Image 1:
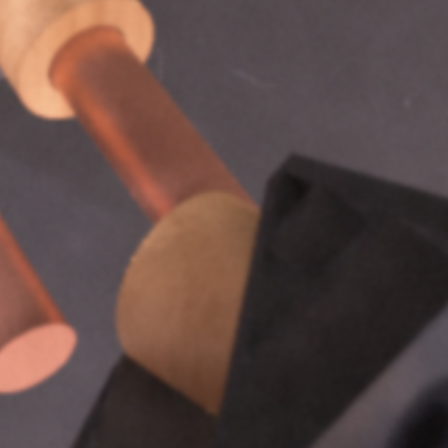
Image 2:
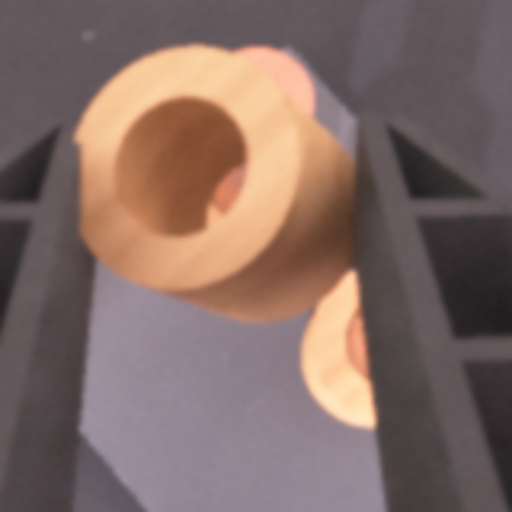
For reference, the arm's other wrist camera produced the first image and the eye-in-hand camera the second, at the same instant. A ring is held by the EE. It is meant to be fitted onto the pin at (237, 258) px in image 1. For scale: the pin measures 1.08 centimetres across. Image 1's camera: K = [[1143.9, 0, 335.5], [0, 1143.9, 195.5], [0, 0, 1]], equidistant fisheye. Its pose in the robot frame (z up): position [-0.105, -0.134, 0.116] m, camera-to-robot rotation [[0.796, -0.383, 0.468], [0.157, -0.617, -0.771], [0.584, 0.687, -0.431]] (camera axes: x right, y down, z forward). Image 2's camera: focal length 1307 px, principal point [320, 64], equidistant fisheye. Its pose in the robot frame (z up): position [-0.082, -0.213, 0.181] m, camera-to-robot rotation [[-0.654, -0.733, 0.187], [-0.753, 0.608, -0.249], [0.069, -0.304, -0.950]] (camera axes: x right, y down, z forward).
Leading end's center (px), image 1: [184, 278]
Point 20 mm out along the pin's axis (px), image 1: [342, 393]
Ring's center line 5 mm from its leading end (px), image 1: [219, 300]
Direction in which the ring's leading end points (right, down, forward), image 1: [-0.78, -0.39, 0.49]
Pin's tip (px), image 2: [258, 100]
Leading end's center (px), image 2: [264, 218]
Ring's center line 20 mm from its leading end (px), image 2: [182, 167]
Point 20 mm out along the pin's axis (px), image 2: [264, 33]
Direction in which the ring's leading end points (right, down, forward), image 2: [0.28, 0.31, 0.91]
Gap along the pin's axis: 3 mm
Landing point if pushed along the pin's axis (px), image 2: [263, 224]
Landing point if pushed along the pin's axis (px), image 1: [166, 254]
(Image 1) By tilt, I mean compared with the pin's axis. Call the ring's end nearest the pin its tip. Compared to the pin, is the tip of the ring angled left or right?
Left.
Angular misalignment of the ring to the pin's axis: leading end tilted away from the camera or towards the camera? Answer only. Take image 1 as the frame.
Away
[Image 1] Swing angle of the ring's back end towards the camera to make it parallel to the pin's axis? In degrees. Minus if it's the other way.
-8
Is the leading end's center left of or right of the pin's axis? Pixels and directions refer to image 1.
Left
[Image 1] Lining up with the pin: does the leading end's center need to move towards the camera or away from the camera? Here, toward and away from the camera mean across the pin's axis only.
Away
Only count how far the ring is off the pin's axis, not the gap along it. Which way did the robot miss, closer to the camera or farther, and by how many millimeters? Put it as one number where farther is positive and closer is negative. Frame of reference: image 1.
-11 mm
